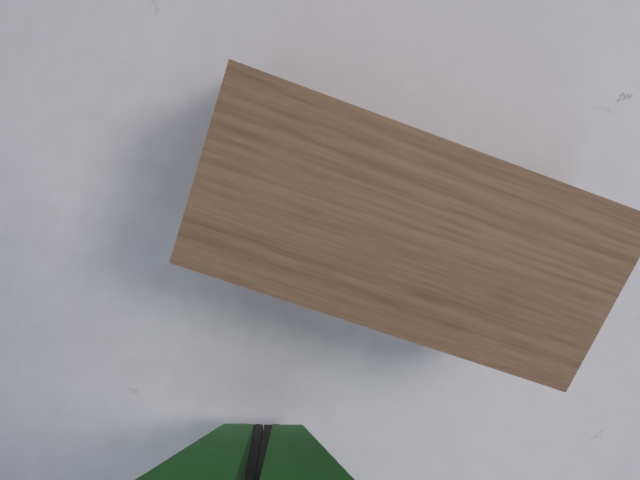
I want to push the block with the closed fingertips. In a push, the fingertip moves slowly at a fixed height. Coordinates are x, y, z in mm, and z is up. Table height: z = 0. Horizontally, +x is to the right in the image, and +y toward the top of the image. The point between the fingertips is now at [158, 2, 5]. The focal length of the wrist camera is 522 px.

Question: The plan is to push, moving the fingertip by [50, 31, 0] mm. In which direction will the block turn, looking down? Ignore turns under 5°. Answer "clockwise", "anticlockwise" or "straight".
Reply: anticlockwise

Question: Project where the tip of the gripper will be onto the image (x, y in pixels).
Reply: [514, 297]

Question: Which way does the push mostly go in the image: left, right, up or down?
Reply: right

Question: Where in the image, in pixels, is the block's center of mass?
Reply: [398, 218]

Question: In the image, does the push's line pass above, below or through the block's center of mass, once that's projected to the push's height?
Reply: Below it
